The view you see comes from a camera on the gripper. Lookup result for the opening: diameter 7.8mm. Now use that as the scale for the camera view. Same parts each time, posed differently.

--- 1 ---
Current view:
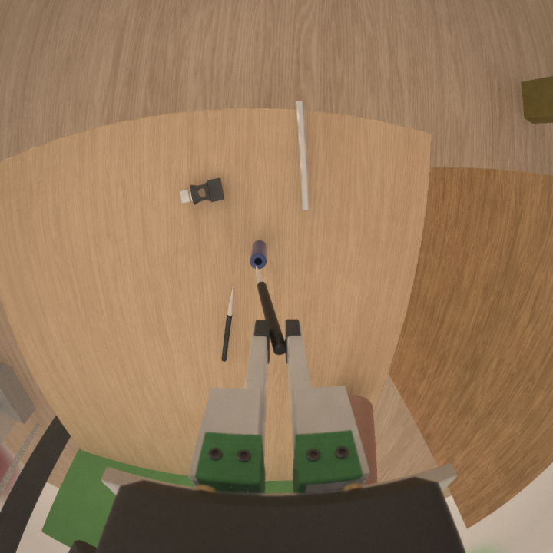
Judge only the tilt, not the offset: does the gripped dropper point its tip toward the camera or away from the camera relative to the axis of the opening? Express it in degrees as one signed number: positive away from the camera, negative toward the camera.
-1
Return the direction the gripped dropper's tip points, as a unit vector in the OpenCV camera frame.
[-0.17, -0.39, 0.90]

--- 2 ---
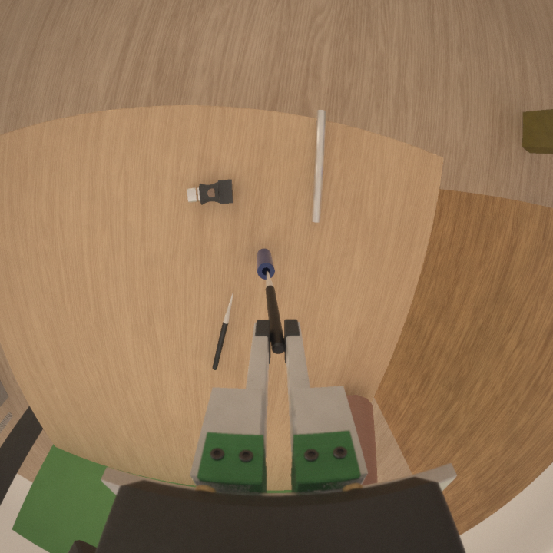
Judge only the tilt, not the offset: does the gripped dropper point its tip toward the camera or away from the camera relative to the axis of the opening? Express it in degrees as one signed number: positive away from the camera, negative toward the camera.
0
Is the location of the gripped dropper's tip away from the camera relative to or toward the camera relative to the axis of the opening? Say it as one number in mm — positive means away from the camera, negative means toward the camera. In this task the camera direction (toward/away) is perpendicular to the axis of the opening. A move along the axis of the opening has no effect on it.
1
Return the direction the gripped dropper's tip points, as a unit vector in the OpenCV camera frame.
[-0.08, -0.34, 0.94]

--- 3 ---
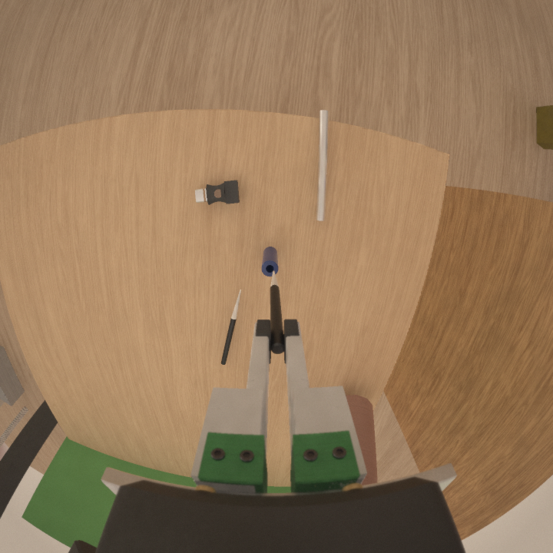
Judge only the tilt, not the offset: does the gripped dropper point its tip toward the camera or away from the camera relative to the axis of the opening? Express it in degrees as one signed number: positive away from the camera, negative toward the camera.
0
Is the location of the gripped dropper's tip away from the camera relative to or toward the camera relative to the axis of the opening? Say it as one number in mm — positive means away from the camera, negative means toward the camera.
0
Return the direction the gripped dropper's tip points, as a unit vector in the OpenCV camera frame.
[-0.03, -0.35, 0.94]

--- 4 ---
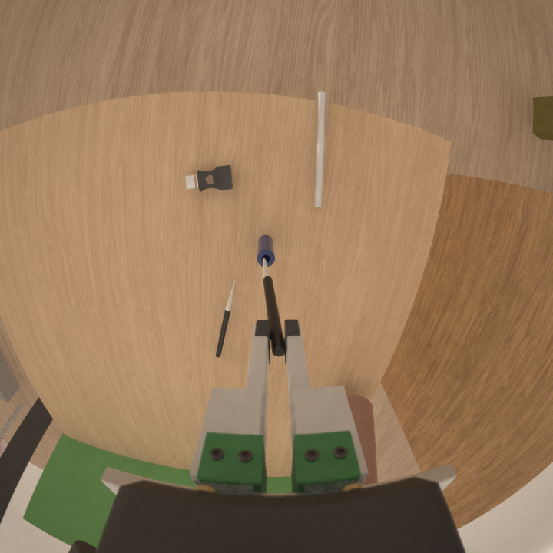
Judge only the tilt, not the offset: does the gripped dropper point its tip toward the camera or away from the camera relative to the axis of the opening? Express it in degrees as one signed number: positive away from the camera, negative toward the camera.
-4
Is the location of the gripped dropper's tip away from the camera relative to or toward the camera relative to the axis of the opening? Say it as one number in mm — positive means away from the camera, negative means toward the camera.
0
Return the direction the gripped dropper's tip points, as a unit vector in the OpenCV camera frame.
[-0.10, -0.46, 0.88]

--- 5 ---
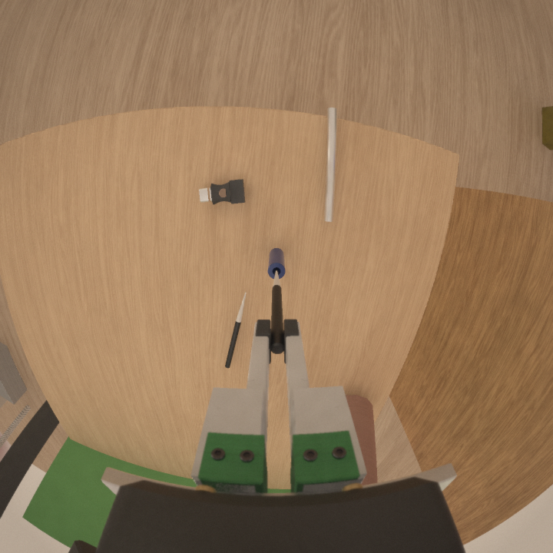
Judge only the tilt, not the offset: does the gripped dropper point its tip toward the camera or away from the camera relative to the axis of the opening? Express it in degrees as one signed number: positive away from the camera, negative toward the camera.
0
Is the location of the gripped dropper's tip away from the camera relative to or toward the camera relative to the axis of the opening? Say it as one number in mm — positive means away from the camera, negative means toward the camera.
0
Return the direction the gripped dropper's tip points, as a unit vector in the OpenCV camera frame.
[0.00, -0.35, 0.94]

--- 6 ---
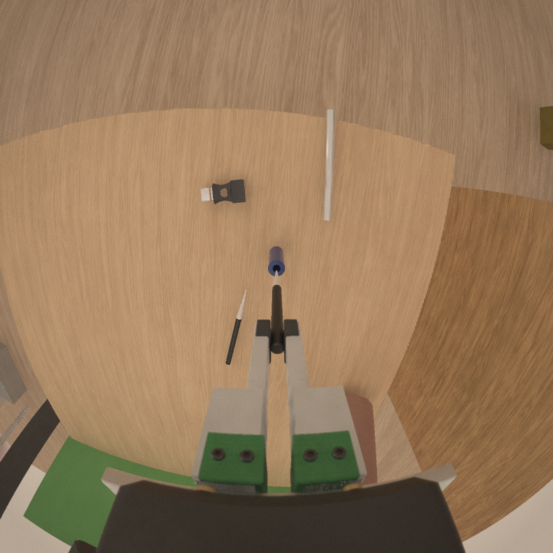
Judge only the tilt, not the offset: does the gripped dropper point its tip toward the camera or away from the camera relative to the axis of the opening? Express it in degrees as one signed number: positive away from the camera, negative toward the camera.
0
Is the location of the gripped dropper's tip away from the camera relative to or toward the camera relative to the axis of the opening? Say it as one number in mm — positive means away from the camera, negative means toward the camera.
0
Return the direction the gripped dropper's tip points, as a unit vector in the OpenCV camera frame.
[0.00, -0.35, 0.94]

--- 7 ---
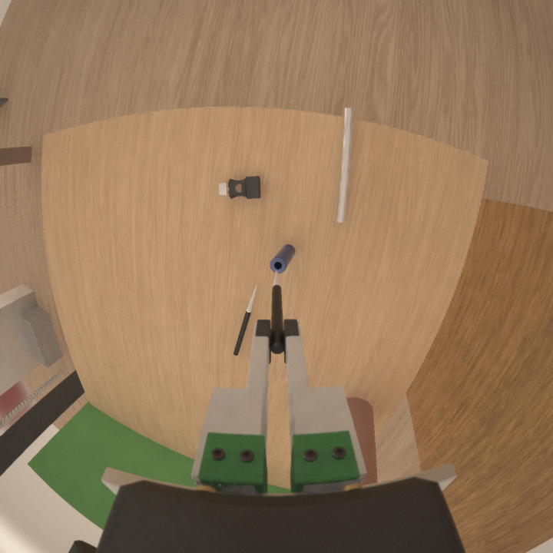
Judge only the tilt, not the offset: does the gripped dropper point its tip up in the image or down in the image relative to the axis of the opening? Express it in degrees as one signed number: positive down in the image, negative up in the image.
0
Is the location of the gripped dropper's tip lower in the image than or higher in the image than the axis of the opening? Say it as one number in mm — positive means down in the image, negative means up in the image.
2
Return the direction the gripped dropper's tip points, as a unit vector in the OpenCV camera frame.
[0.00, -0.35, 0.94]

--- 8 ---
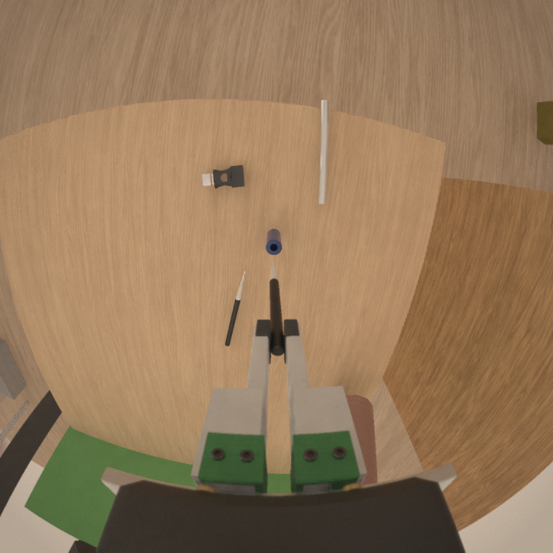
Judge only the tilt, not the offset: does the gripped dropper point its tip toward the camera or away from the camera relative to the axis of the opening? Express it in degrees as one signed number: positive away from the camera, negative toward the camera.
-4
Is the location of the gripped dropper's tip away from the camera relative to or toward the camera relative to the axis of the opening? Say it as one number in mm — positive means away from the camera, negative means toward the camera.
6
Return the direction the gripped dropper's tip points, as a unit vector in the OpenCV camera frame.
[-0.03, -0.43, 0.90]
